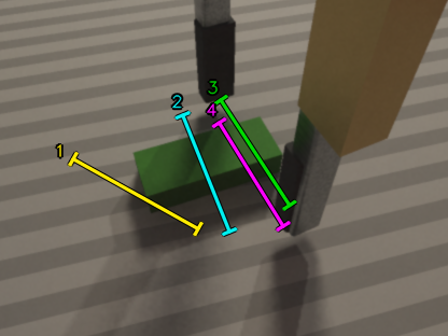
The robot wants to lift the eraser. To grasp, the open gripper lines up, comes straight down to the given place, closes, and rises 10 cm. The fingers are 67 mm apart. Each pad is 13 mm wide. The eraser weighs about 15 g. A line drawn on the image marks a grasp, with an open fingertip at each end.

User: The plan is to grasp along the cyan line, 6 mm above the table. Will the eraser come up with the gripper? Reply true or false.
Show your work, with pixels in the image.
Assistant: Open fingertips: (182, 115) and (229, 231)
Way in: clear.
The fingers overlap it by 7 mm from their tips.
Width at the pads: 23 mm
Once gripped, the pads press on it head-on.
Weight: about 15 g
Center of mass: (208, 162), 3 mm horizontally from the middle of where it's gripped
The pads can hold that.
Answer: true
